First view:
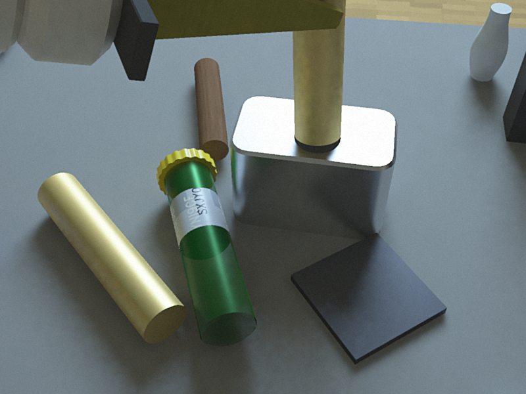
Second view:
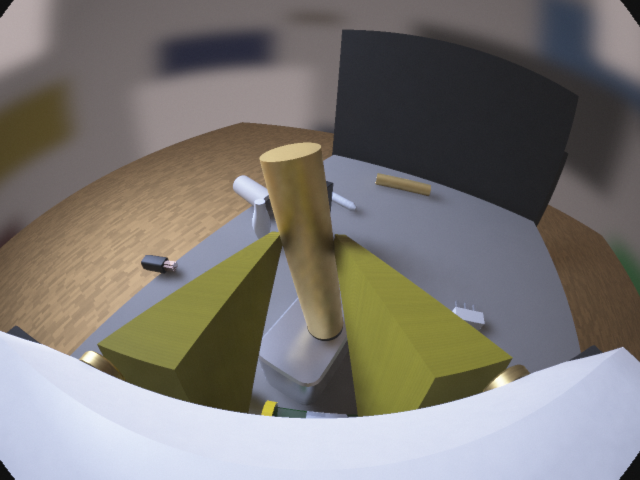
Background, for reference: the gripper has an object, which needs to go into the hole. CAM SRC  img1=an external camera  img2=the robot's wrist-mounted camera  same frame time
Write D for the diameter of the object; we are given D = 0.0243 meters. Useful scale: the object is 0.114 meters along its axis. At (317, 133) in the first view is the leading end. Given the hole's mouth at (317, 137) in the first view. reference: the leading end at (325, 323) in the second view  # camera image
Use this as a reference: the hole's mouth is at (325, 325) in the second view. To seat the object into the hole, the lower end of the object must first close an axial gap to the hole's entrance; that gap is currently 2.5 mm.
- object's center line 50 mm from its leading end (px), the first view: (318, 41)
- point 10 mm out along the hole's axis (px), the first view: (318, 122)
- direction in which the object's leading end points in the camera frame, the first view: [0.04, 0.81, 0.58]
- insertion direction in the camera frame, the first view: [0.00, 0.68, 0.73]
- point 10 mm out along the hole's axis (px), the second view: (326, 317)
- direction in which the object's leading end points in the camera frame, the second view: [0.14, 0.80, 0.59]
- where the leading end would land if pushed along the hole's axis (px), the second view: (325, 325)
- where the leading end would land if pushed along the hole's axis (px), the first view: (317, 137)

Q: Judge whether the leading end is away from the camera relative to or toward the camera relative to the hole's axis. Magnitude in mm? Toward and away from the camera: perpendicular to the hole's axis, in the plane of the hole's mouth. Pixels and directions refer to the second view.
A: 0.0 mm

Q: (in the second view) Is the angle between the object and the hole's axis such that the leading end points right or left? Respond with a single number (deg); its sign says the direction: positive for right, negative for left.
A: 11

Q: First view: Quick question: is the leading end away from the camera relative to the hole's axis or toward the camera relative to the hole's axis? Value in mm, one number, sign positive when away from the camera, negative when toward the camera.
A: 0.0

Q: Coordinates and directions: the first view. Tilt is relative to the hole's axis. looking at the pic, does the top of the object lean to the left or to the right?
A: left

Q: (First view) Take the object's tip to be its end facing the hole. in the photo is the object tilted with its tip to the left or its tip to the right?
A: right
